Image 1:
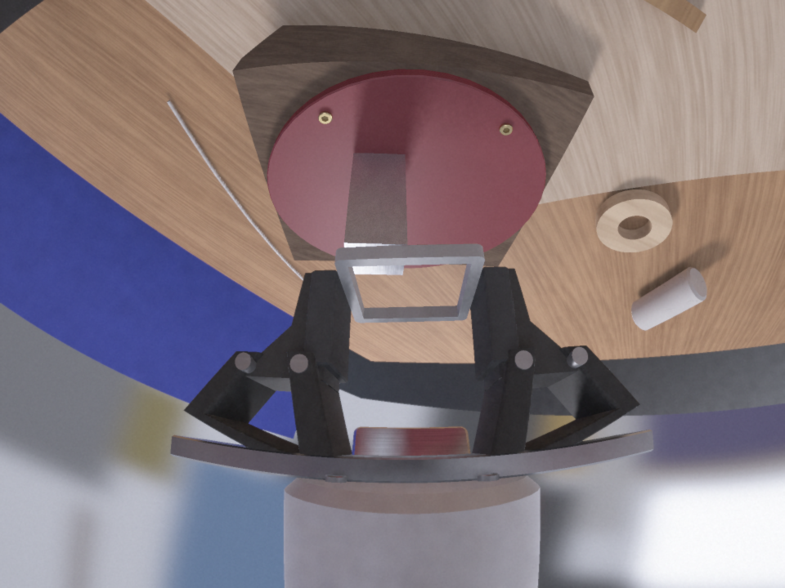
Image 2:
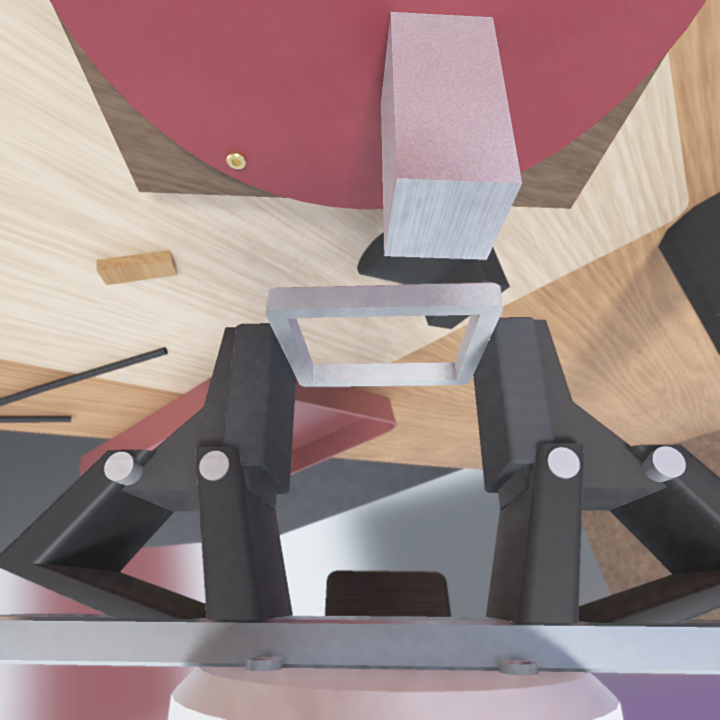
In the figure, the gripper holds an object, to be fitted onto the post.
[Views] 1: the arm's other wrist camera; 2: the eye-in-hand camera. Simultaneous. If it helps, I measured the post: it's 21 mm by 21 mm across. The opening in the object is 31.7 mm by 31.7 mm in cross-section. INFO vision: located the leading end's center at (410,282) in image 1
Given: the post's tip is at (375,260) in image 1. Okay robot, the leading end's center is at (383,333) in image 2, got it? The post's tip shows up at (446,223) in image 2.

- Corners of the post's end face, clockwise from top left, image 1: (344,243), (407,244), (402,275), (347,273)
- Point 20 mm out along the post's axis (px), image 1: (373,312)
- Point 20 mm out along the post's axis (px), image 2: (454,316)
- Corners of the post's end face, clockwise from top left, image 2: (397,178), (522,183), (486,259), (384,256)
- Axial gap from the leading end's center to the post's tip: 16.0 mm
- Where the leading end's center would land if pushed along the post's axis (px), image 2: (381,266)
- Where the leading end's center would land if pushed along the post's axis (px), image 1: (409,238)

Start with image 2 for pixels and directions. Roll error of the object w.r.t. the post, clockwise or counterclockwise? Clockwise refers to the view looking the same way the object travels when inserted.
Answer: Counterclockwise

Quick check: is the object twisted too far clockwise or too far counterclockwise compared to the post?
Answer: counterclockwise

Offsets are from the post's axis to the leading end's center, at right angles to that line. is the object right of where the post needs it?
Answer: no

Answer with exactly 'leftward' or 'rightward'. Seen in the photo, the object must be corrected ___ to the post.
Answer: rightward

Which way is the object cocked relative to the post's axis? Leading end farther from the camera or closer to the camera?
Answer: Closer

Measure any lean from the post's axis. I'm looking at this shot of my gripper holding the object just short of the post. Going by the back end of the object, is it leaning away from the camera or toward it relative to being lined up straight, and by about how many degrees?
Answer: Away from the camera, 3°

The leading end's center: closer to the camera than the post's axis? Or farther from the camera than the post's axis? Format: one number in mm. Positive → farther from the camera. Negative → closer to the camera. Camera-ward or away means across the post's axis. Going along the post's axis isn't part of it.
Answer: 11.9

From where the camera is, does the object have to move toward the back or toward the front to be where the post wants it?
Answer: front
